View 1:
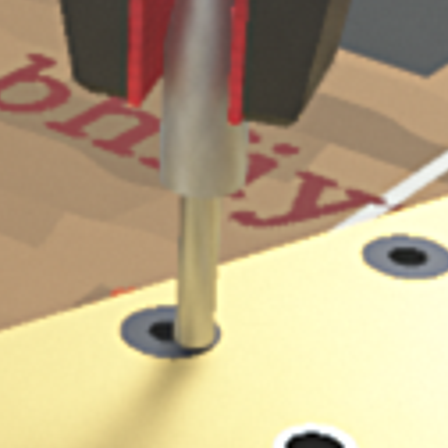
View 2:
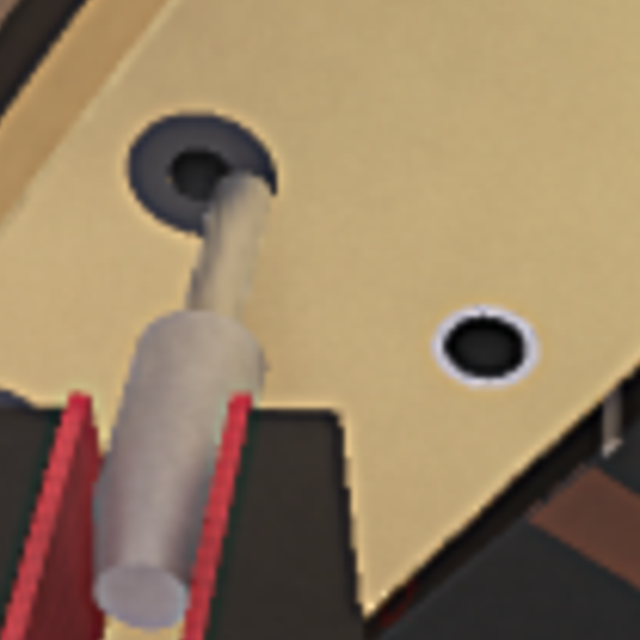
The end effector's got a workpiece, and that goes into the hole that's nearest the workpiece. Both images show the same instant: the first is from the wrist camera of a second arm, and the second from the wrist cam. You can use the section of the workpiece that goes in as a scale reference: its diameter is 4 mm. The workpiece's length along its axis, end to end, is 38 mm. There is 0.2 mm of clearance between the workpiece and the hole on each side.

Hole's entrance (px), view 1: (170, 331)
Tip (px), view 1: (194, 342)
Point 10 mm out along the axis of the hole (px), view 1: (174, 242)
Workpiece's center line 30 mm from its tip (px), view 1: (208, 58)
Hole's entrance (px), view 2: (201, 175)
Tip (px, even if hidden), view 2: (244, 191)
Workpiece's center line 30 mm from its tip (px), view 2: (167, 495)
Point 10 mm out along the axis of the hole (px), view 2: (175, 264)
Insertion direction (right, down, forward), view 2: [0.01, -0.71, 0.71]
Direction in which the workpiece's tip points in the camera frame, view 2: [0.02, -0.71, 0.71]
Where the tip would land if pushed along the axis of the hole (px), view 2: (244, 190)
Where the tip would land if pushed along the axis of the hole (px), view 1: (194, 343)
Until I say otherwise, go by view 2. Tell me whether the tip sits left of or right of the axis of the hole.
Right
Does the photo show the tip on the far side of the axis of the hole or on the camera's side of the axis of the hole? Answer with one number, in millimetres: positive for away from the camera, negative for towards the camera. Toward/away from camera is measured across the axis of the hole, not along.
0
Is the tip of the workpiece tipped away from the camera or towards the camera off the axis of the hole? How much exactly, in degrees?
0 deg
